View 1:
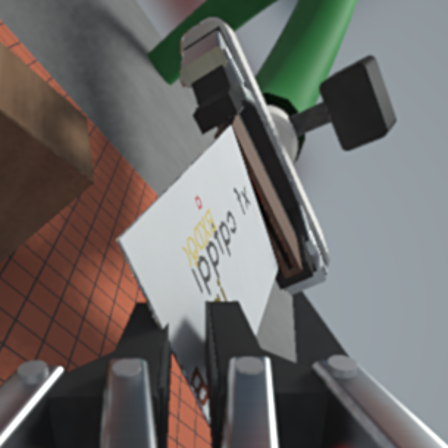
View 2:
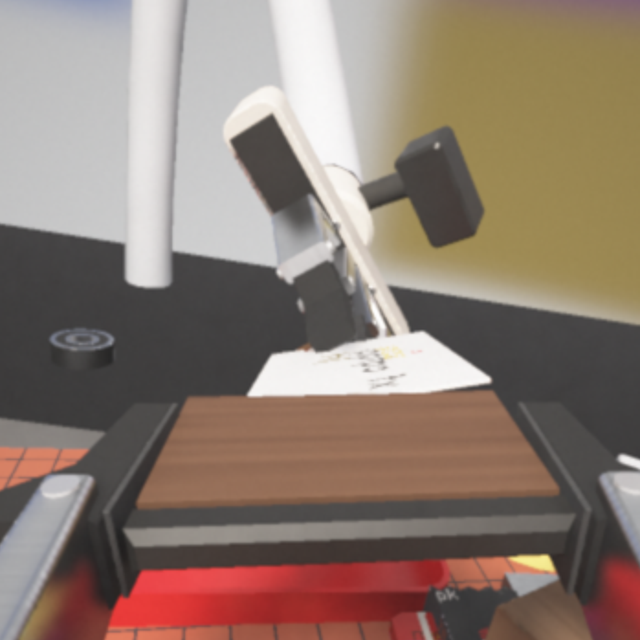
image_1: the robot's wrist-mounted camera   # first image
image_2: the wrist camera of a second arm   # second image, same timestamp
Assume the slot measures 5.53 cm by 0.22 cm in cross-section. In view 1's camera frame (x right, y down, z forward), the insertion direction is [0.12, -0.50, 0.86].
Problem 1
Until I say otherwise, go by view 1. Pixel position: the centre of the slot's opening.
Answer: [260, 208]

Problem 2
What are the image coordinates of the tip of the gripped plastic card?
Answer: [255, 201]

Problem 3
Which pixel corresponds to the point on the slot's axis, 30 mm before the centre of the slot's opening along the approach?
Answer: [260, 238]

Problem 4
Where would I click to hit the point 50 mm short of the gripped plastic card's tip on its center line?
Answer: [218, 270]

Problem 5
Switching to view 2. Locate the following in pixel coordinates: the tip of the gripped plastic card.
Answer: [362, 400]

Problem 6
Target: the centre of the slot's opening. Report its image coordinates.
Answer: [343, 410]

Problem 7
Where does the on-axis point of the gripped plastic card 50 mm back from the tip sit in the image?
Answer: [352, 361]

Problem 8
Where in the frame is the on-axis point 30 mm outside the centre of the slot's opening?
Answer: [338, 357]

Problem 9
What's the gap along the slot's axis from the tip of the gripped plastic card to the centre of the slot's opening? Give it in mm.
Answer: 4.6 mm

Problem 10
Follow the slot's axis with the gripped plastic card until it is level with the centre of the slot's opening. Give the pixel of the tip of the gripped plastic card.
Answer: [364, 410]

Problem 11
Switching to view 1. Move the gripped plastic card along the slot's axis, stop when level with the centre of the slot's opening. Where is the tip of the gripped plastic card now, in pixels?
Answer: [255, 198]

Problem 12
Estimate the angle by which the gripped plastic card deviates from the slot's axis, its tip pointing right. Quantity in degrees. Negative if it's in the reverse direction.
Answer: 10.5

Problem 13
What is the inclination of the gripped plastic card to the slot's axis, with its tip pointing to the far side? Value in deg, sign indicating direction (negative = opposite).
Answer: -4.6

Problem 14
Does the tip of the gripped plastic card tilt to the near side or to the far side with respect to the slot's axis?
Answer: Near side

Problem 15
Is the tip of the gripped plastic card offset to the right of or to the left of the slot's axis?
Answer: Left

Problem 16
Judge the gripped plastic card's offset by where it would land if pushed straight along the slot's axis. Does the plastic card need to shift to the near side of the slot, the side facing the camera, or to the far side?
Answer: far

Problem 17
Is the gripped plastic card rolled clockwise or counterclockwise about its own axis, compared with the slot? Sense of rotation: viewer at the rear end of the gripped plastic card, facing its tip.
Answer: Clockwise

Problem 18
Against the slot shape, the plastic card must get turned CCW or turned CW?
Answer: CCW

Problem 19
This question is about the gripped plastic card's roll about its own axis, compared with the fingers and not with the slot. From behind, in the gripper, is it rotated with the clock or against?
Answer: against
